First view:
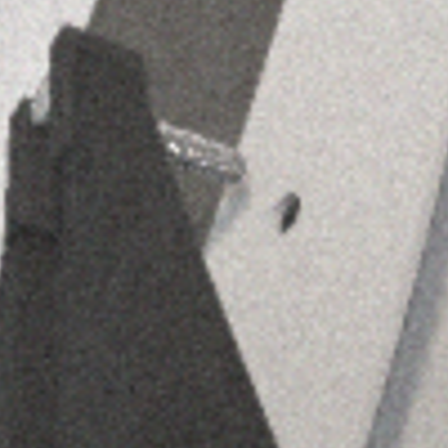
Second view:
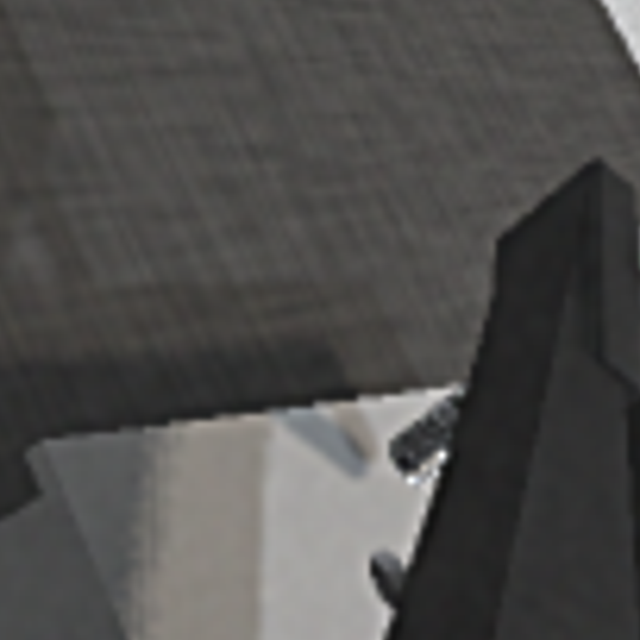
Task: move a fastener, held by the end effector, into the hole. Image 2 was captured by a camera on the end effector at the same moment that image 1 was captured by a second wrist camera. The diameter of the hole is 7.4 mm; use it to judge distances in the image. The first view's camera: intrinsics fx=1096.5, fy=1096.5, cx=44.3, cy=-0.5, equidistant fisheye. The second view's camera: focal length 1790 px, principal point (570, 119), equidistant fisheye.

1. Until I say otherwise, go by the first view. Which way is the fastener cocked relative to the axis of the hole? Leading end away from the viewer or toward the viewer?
Toward
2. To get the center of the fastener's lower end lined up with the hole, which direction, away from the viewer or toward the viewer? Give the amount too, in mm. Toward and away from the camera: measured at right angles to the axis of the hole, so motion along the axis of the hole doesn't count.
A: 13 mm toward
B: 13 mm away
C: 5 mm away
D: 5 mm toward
A
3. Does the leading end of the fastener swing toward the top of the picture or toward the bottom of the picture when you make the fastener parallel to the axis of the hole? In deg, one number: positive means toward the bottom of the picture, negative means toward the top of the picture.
7
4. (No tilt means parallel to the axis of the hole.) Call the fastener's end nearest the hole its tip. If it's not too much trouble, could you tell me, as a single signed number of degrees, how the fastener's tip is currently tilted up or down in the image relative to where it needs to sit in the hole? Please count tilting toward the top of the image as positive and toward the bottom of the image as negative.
+7°
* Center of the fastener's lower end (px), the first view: (240, 170)
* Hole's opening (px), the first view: (284, 214)
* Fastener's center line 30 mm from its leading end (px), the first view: (77, 109)
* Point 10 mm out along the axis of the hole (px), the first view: (236, 188)
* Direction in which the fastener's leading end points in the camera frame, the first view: [0.90, 0.37, 0.21]
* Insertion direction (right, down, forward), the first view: [0.83, 0.48, 0.29]
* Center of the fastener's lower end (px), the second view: (408, 462)
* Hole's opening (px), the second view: (393, 581)
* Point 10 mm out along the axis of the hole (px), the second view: (472, 541)
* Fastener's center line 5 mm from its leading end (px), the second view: (441, 437)
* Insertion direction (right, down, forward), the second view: [-0.81, 0.50, 0.30]
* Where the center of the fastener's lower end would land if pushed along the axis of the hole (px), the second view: (381, 477)
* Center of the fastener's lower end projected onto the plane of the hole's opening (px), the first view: (256, 179)
